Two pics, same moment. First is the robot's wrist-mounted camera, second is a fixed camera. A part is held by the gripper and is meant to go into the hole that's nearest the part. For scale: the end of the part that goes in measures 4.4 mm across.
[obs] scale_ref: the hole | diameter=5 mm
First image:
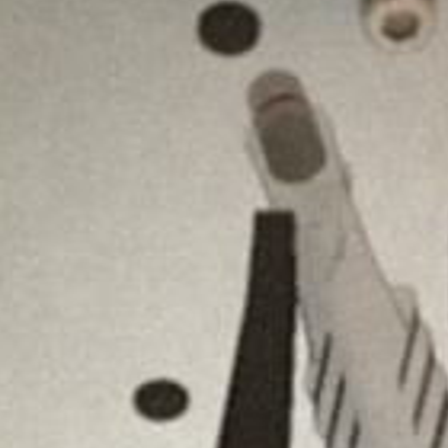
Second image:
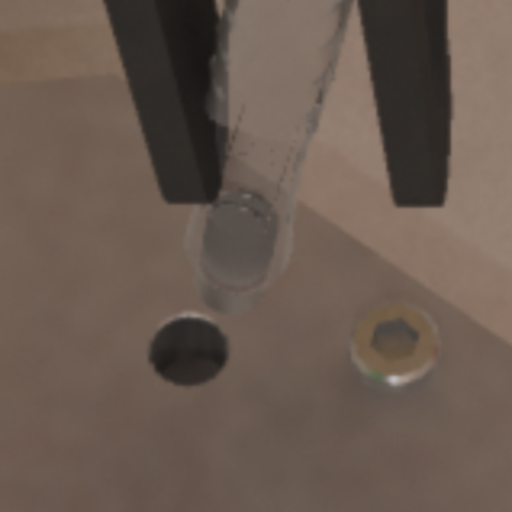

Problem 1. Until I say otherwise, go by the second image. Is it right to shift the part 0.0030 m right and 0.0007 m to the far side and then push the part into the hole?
Not yet. That move goes the wrong way. Tilt the part's rear end 7.7° left and 4.2° to the far side, pivoting on its tip. Move the part 0.0030 m left and 0.0007 m to the far side. Then guide it straight in.
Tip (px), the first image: (273,90)
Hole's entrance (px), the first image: (228,29)
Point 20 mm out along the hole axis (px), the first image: (237,180)
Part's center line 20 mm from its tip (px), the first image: (332,262)
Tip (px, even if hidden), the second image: (229,286)
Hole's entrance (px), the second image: (188,349)
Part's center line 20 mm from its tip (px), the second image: (262,130)
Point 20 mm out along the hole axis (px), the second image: (170,186)
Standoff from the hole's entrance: 0.0087 m
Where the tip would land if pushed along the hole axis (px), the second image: (235,354)
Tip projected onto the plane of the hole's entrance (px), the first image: (268,29)
